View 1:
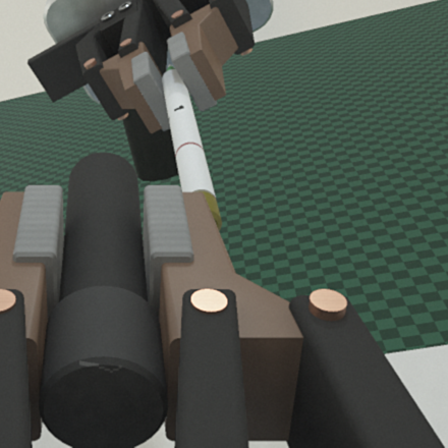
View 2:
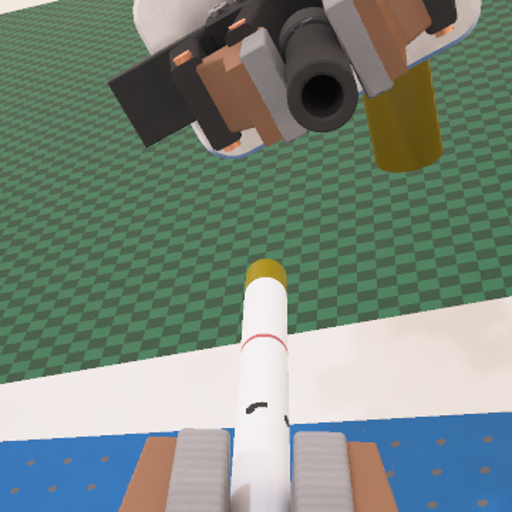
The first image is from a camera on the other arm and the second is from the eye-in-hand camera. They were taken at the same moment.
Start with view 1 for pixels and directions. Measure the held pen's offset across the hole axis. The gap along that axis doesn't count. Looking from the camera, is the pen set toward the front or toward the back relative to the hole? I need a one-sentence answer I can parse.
It is set toward the back.
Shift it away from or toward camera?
Toward
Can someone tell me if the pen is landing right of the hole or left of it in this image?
It's landing right of it.
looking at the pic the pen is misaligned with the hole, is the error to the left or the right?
to the right
